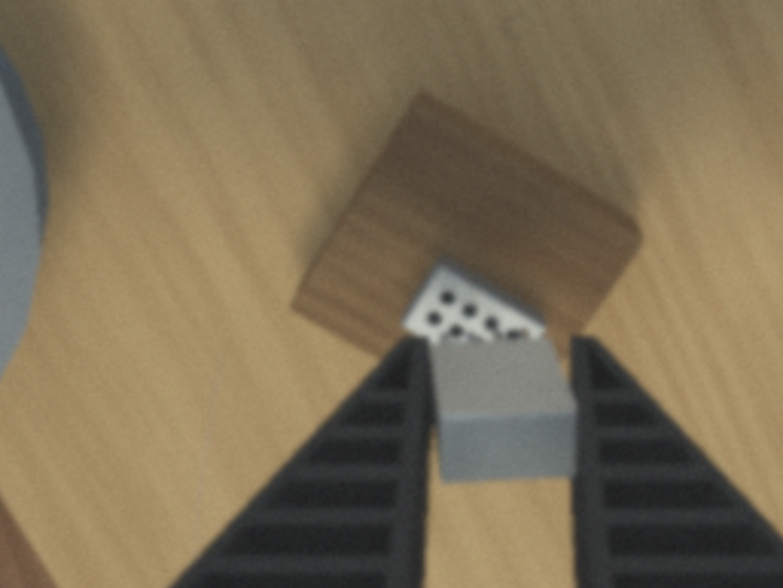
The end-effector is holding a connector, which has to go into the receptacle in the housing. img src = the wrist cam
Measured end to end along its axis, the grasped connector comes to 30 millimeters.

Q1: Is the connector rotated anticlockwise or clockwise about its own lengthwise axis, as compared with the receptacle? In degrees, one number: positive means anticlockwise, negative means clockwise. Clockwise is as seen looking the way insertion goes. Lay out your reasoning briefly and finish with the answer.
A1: Across its tip, its midline runs from (439, 348) to (527, 345)
Matched to the receptacle, that would run from (446, 326) to (520, 367)
So it's rolled about 32° anticlockwise
=> +32
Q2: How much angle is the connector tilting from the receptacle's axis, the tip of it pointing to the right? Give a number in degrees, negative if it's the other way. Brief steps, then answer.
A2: Tip at (483, 346)
20 mm back along its center line: (500, 411)
If it were straight, that would be at (483, 416)
The difference has a component of 16.9 px to the right
At about 8.64 px/mm, that's 16.9 / 8.64 = 2.0 mm
Its back end leans asin(2.0 / 20) = 6° that way, so its tip points to the left
=> -6
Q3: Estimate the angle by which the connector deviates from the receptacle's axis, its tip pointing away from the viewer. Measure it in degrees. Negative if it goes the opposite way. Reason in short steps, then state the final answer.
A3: If it were straight, the connector would be seen about 23° from end-on
It's seen about 22° from end-on
Its back end leans 23 - 22 = 1° toward the viewer, so its tip points away from the viewer
=> +1
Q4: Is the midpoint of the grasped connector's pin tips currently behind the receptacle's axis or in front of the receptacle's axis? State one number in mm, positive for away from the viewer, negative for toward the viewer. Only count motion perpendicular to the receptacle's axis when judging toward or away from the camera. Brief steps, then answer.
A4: Tip at (483, 346), receptacle at (473, 327)
Gap along the axis ≈ 7.2 mm
Pushed straight in, it lands at (484, 325)
Its miss has a component of 2.3 px toward the viewer
Scale that way ≈ 6.81 px/mm
Offset = 2.3 / 6.81 = 0.3 mm
=> -0.3
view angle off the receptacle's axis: 23°
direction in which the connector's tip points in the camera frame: [-0.11, -0.22, 0.97]
